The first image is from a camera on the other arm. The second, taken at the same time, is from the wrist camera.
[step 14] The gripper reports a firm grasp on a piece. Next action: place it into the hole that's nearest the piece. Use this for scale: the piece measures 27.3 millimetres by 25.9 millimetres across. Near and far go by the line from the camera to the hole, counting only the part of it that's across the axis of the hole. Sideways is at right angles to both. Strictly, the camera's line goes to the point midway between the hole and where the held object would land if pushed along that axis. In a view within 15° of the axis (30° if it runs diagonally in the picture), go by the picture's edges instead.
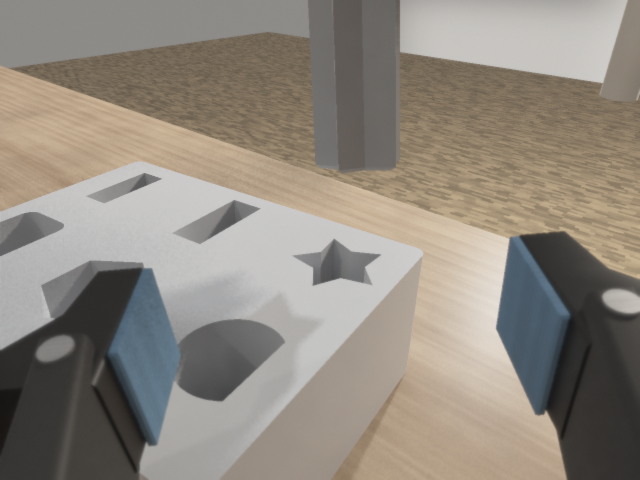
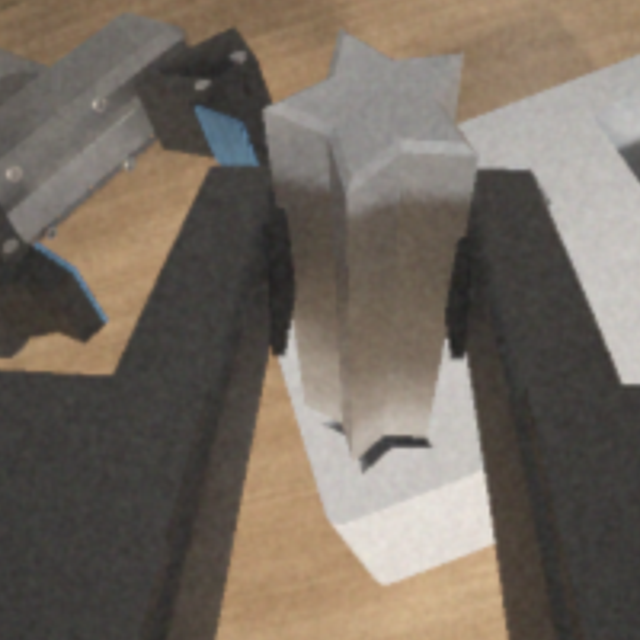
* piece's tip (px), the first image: (360, 167)
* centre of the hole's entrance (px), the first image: (338, 262)
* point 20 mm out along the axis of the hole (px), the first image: (340, 207)
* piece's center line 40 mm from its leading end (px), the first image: (357, 29)
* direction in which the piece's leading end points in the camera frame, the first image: [0.04, 0.96, 0.27]
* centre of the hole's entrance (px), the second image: (382, 419)
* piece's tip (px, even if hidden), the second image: (370, 404)
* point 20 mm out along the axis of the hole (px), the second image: (363, 381)
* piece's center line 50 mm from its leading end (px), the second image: (373, 298)
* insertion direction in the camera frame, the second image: [0.24, 0.61, 0.75]
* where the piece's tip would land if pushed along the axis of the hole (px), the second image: (397, 457)
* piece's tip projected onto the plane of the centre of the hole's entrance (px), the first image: (355, 247)
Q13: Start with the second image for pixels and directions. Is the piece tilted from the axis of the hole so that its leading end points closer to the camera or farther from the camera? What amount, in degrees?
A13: farther, 11 degrees
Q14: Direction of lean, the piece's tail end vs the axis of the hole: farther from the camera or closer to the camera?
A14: closer
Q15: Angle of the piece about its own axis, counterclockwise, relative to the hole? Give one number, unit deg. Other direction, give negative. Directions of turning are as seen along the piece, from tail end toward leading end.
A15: 2
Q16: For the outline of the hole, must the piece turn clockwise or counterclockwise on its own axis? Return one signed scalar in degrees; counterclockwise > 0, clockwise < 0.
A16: -2
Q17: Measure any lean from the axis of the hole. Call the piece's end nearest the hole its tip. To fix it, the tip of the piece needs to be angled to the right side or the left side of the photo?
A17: It needs to be angled to the right side.
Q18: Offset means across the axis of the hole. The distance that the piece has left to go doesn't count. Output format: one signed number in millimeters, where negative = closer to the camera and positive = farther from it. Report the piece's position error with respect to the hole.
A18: -11.6
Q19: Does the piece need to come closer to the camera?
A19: No.
